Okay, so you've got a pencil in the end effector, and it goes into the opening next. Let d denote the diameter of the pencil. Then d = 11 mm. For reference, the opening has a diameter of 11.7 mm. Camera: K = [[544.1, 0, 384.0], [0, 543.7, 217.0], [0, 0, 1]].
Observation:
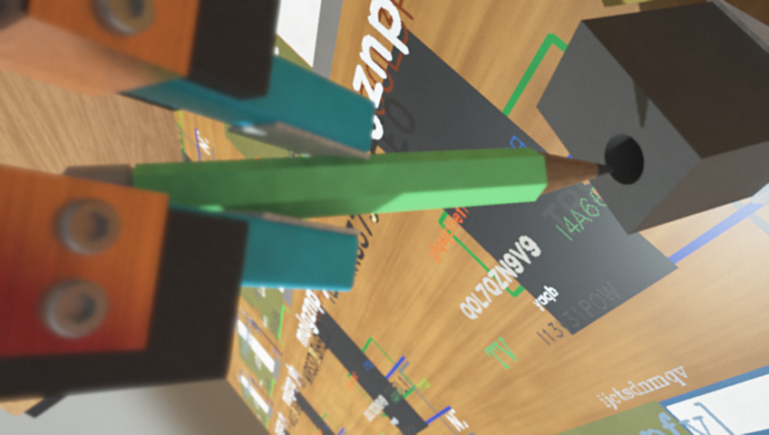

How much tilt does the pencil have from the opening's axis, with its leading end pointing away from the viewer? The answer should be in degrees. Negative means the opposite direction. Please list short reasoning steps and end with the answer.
If it were straight, the pencil would be seen about 48° from end-on
It's seen about 49° from end-on
Its back end leans 49 - 48 = 1° away from the viewer, so its leading end points toward the viewer
So: -1
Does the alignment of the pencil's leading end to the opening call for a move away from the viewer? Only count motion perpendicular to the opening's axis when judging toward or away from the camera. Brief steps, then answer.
Leading end at (612, 169), opening at (623, 159)
Gap along the axis ≈ 7.9 mm
Pushed straight in, it lands at (641, 161)
Its miss has a component of 16.4 px toward the viewer
Scale that way ≈ 3.45 px/mm
Offset = 16.4 / 3.45 = 4.8 mm
So: Yes
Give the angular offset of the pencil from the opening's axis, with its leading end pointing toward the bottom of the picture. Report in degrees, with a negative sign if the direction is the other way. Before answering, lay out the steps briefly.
Leading end at (612, 169)
50 mm back along its center line: (389, 182)
If it were straight, that would be at (397, 224)
The difference has a component of 42.6 px toward the top of the picture
At about 5.45 px/mm, that's 42.6 / 5.45 = 7.8 mm
Its back end leans asin(7.8 / 50) = 9° that way, so its leading end points toward the bottom of the picture
So: 9
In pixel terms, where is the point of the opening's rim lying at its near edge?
(643, 154)
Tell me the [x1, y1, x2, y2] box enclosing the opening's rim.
[604, 133, 644, 185]
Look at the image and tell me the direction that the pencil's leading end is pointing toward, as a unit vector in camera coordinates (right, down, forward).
[0.95, -0.08, 0.31]
